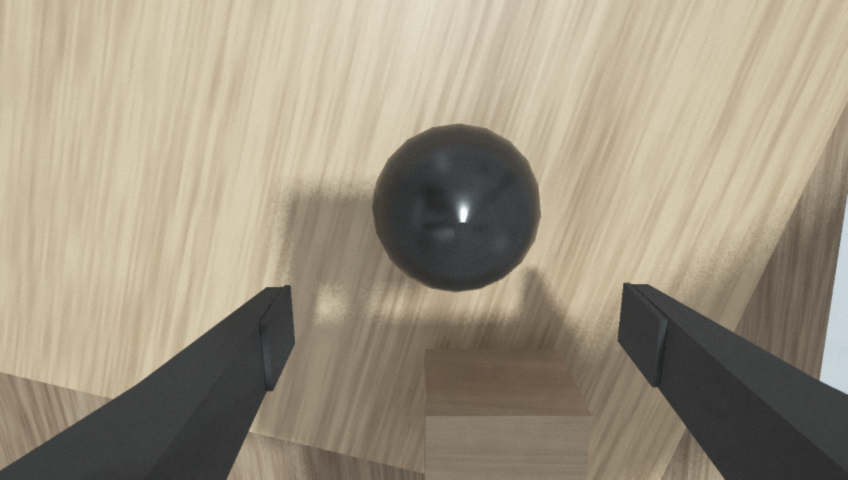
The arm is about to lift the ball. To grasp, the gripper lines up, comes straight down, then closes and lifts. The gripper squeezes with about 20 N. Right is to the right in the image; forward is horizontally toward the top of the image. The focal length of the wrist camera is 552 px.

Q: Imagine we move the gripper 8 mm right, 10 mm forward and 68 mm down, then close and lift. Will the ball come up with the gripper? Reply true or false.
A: true

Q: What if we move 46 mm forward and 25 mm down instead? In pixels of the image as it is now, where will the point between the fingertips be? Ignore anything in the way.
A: [453, 136]

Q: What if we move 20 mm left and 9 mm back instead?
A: [384, 341]
